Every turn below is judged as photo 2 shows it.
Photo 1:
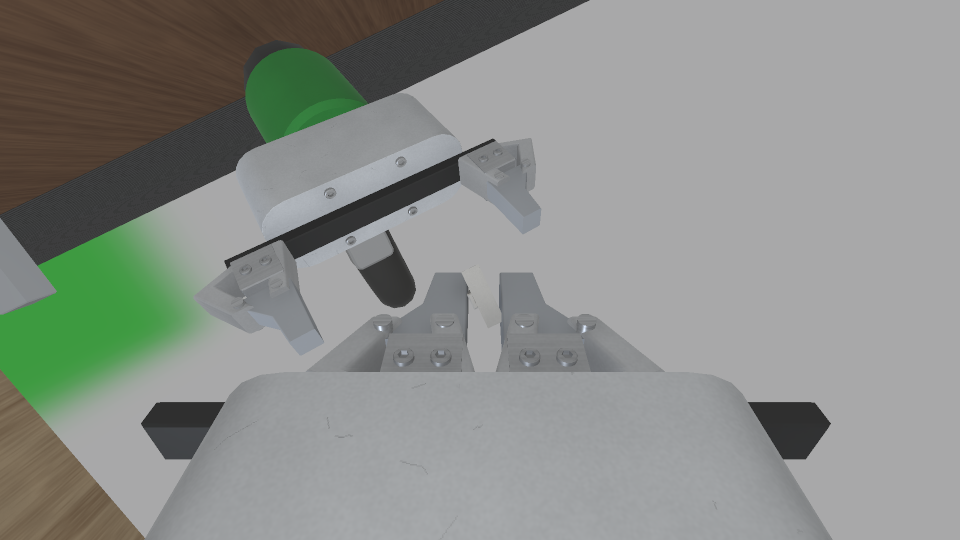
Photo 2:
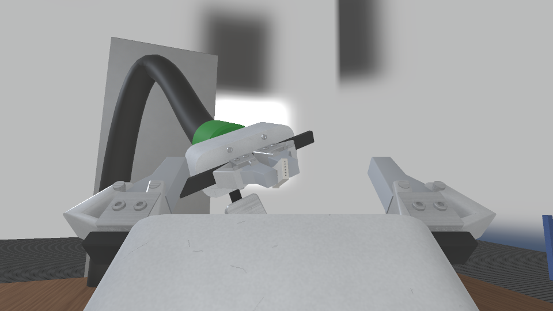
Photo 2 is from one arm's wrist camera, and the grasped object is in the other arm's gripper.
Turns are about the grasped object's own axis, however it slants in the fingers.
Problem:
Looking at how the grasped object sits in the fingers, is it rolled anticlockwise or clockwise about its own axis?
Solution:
Clockwise
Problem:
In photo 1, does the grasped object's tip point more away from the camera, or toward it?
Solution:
Away
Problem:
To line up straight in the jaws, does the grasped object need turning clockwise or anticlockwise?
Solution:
Anticlockwise
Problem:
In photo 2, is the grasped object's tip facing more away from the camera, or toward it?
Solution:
Toward
